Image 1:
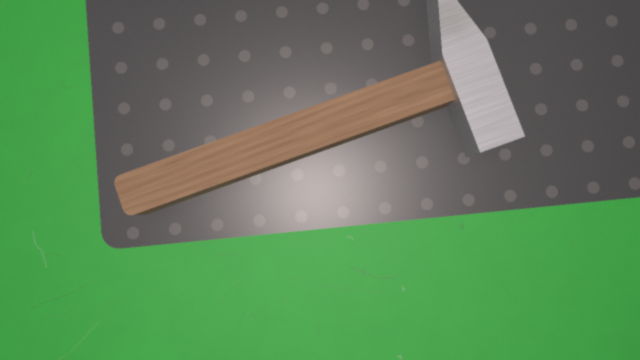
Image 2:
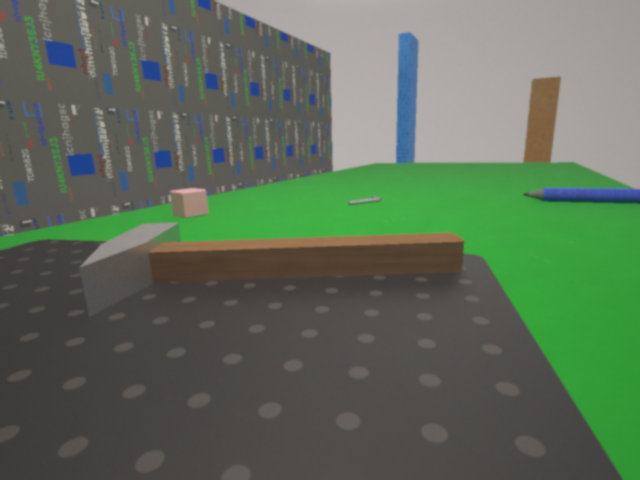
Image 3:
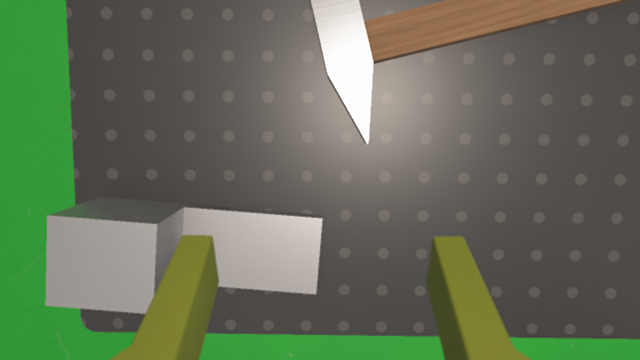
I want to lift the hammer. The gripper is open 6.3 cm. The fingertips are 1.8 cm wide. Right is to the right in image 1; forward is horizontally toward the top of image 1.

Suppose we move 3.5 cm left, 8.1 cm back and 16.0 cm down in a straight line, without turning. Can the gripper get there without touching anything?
No.
